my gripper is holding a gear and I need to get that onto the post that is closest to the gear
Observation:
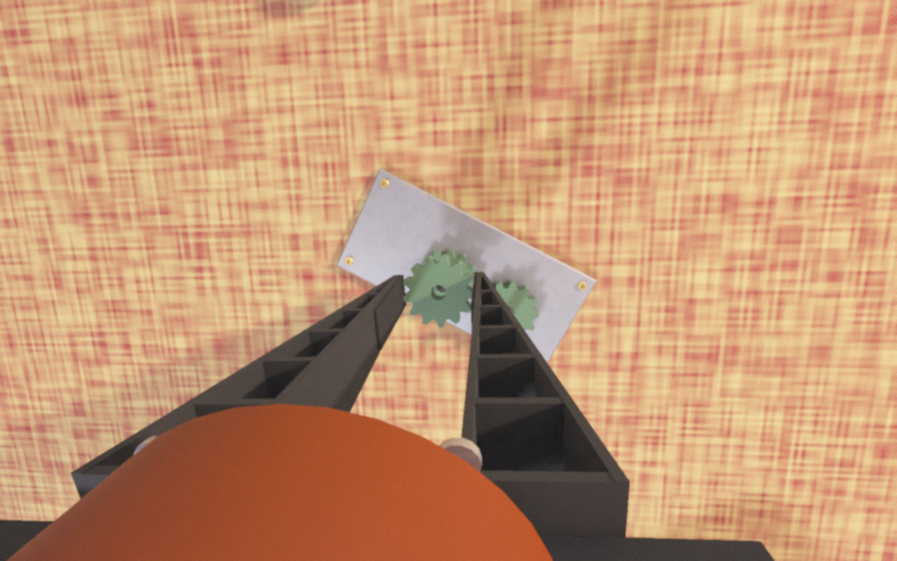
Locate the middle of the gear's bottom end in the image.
(440, 288)
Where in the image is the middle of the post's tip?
(442, 286)
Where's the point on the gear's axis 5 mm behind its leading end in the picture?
(439, 291)
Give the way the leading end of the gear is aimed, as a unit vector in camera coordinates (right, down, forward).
[0.09, -0.17, 0.98]
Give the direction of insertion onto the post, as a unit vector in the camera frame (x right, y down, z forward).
[0.09, -0.17, 0.98]
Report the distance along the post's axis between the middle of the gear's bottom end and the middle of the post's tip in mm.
Can't tell exactly from nearly end-on: probably 0 to 18 mm. A side view would settle it.
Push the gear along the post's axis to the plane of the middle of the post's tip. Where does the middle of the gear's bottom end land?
(442, 285)
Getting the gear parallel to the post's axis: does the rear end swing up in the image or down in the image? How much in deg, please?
0 deg
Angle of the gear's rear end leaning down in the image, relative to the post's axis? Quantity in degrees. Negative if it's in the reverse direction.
0
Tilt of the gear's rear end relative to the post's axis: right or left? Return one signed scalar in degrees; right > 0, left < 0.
0
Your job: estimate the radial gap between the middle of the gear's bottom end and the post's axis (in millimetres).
1
